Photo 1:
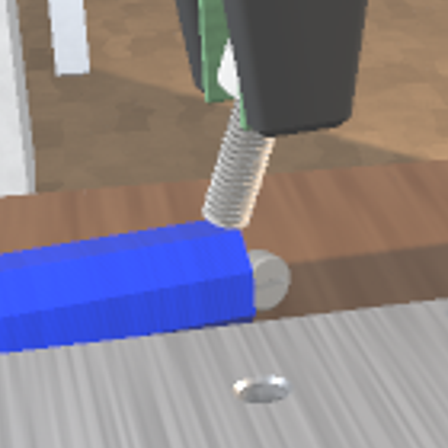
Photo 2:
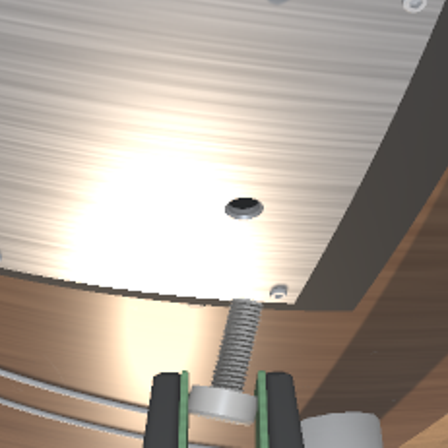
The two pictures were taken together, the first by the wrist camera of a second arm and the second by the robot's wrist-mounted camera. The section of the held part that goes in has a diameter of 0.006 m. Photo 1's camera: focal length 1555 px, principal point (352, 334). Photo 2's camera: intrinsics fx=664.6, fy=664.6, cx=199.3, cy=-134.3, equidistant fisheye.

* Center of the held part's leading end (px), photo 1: (224, 218)
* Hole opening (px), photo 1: (262, 389)
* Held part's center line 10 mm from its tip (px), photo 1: (247, 145)
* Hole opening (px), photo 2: (244, 209)
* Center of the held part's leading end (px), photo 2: (247, 302)
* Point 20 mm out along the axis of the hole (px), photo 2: (247, 291)
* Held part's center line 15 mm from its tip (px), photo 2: (228, 380)
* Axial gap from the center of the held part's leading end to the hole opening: 24.4 mm
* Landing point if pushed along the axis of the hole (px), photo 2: (243, 197)
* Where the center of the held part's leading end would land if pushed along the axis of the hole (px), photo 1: (235, 396)
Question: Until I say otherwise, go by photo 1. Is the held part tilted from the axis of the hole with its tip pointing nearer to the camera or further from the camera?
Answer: Further
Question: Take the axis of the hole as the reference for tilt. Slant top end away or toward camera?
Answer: away
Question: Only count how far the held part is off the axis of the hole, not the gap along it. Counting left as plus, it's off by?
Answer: 3.5 mm
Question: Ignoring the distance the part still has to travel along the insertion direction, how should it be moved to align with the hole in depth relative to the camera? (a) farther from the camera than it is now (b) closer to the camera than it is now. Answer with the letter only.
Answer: a
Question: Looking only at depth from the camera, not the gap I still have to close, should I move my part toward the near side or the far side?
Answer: Toward the far side.
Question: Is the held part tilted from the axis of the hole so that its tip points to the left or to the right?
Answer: Left
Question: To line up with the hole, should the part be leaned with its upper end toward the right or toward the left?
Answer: Its upper end should be leaned toward the left.
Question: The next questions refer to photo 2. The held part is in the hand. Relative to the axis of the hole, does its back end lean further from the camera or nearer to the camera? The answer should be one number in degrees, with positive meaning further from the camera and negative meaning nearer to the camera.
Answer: 15
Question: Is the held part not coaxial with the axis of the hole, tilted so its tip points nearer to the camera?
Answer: Yes
